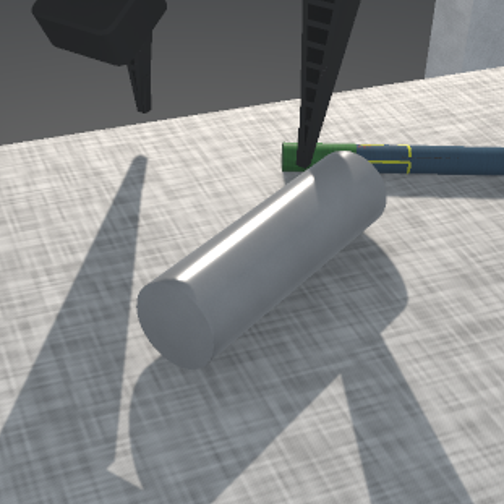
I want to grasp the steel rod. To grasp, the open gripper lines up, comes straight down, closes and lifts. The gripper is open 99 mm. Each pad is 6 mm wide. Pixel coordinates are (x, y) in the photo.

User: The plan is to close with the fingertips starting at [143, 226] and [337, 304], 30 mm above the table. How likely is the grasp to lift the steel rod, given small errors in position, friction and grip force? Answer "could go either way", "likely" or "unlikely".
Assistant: unlikely
